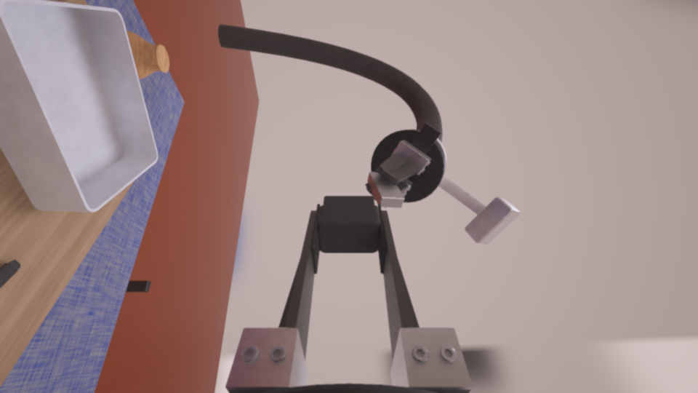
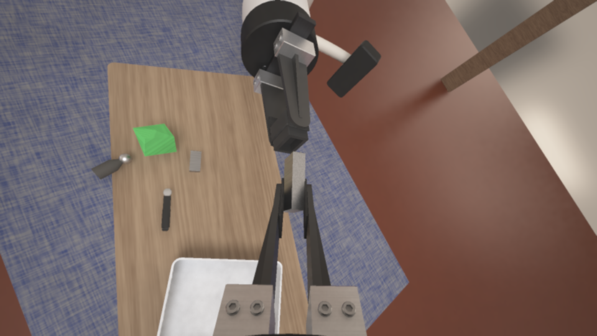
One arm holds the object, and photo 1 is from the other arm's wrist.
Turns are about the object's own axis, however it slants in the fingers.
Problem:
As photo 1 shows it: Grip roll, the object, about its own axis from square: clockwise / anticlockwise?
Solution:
Anticlockwise
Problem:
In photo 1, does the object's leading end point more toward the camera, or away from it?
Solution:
Toward
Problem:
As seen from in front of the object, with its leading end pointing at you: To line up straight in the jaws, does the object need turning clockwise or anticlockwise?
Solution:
Clockwise
